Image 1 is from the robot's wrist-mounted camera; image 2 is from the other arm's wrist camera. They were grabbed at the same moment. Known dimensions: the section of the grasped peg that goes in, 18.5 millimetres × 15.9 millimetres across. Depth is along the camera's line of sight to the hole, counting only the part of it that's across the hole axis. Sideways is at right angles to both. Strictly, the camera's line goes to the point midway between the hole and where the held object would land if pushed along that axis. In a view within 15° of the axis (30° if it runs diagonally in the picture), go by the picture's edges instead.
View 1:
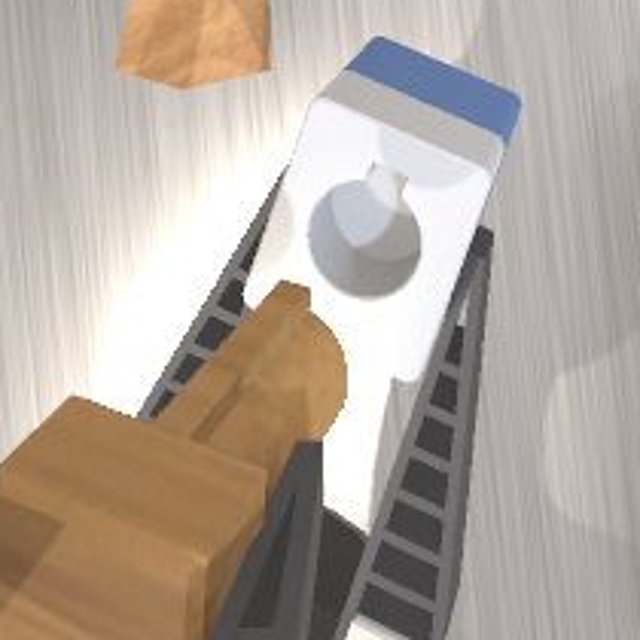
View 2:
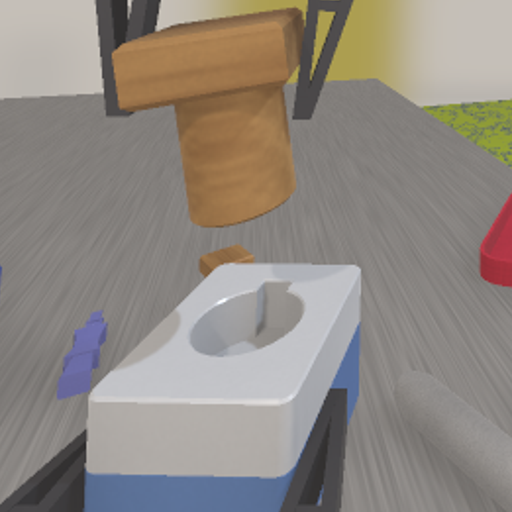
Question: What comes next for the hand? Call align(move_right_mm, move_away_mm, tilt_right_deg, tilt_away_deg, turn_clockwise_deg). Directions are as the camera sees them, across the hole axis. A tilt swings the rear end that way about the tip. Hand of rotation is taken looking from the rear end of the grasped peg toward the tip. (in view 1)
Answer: align(-0.4, -2.2, 6, -6, 15)
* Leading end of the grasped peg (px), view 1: [293, 362]
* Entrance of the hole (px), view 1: [363, 240]
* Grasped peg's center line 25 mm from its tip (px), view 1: [129, 580]
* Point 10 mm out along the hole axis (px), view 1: [334, 288]
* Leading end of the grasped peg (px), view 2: [245, 202]
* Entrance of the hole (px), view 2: [249, 318]
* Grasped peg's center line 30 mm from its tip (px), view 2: [221, 23]
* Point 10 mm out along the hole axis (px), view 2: [250, 257]
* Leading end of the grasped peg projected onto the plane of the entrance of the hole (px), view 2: [242, 327]
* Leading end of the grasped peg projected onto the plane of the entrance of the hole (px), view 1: [358, 254]
